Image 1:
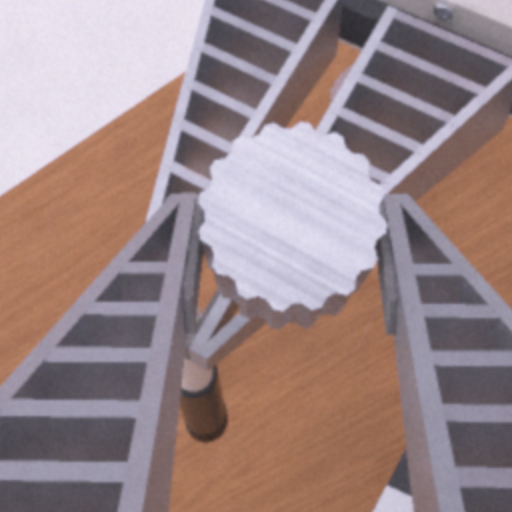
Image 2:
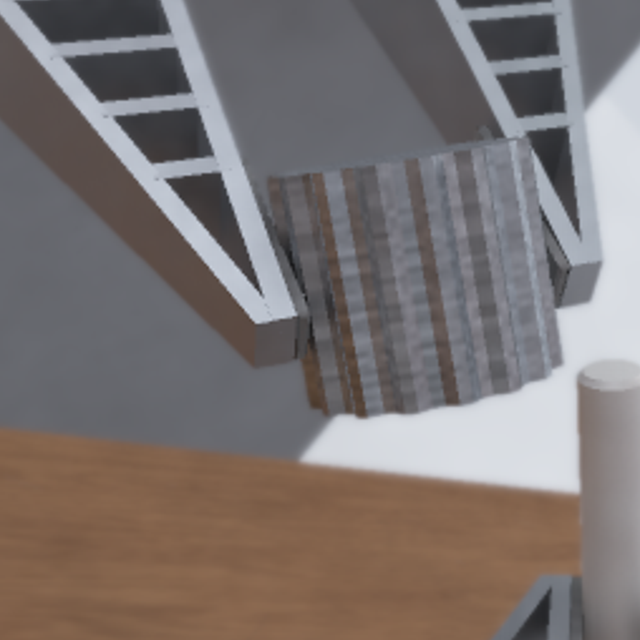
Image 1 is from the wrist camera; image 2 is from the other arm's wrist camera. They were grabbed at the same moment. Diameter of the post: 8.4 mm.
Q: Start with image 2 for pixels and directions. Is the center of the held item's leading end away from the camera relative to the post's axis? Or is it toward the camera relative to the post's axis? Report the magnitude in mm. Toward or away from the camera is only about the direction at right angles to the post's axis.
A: Toward, 8.8 mm
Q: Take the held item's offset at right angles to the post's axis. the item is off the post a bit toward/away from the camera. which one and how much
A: toward, 8.8 mm
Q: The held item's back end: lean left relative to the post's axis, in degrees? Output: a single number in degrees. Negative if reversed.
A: 7
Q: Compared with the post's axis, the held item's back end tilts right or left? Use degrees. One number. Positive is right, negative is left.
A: -7
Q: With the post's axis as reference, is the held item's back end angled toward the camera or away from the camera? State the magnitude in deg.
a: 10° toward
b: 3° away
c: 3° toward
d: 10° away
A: d
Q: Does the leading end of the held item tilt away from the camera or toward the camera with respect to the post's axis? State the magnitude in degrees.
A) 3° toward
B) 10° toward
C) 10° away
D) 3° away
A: B
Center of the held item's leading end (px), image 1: (287, 244)
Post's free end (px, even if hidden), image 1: (161, 251)
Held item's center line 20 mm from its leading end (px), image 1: (291, 218)
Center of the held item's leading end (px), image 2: (437, 381)
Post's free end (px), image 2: (612, 369)
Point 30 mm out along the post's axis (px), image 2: (608, 107)
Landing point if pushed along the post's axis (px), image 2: (439, 409)
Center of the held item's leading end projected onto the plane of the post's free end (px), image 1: (287, 251)
